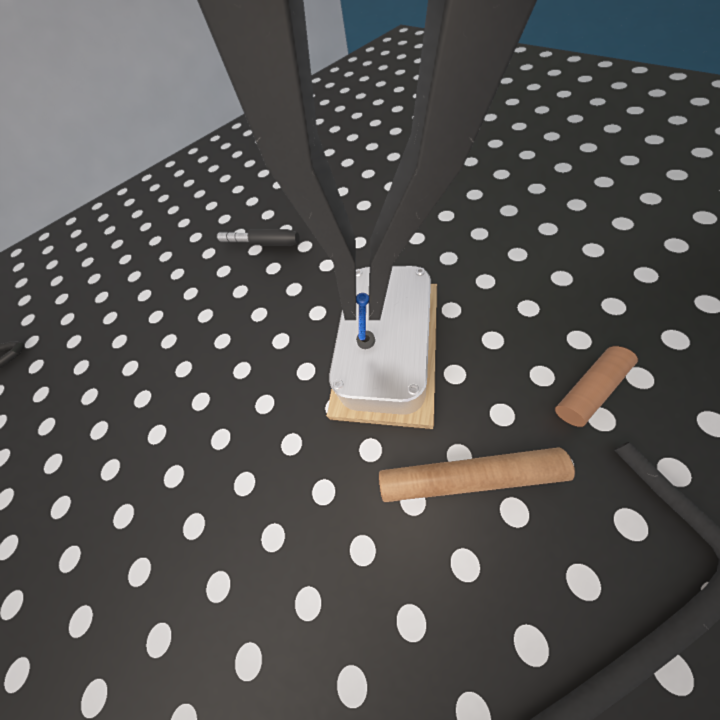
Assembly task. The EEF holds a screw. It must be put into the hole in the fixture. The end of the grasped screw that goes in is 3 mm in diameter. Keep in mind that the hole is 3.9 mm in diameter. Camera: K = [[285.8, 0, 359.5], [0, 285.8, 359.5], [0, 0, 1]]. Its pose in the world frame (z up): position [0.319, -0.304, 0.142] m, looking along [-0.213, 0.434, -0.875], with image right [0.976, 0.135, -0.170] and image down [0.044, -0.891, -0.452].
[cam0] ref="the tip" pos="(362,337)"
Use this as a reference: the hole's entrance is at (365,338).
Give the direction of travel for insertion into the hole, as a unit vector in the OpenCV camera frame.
[0.17, 0.45, 0.88]

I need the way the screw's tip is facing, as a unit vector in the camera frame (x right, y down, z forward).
[0.00, 0.48, 0.88]

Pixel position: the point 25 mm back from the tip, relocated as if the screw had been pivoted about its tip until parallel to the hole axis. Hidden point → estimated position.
(350,300)

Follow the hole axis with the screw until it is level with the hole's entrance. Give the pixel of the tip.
(365,348)

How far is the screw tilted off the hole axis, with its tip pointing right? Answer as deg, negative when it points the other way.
-10

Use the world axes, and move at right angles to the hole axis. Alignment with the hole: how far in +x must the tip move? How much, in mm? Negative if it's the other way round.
-0.8

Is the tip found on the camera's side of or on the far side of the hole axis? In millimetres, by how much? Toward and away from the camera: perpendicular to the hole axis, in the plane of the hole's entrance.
camera's side, 5.3 mm

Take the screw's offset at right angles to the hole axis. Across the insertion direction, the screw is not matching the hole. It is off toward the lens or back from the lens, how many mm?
Toward the lens, 5.3 mm.

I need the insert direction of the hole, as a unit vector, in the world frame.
[0.00, 0.00, -1.00]

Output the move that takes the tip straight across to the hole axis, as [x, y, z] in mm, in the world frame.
[-0.8, 5.4, 0.0]

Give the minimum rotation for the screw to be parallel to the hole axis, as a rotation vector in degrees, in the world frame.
[2, -10, 0]
